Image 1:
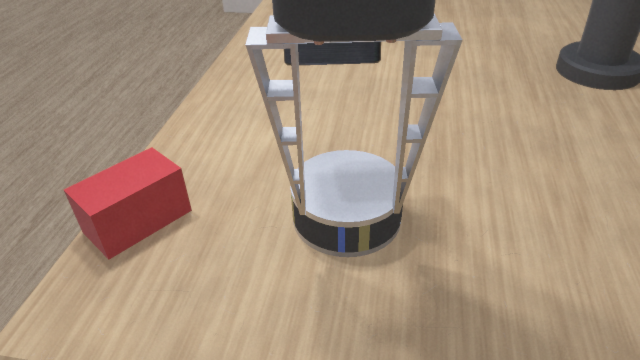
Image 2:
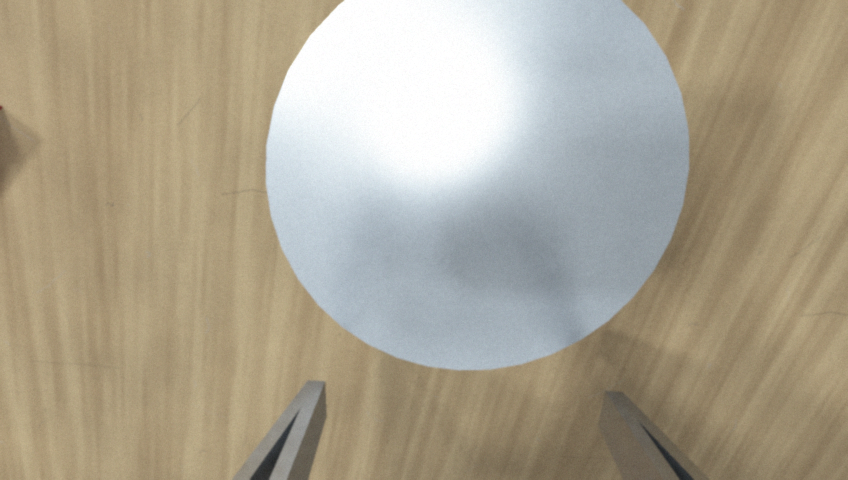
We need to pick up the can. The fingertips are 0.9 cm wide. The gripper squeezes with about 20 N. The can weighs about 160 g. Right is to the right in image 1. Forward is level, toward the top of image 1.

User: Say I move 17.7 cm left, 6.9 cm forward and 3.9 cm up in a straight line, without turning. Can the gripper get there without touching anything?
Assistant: Yes.
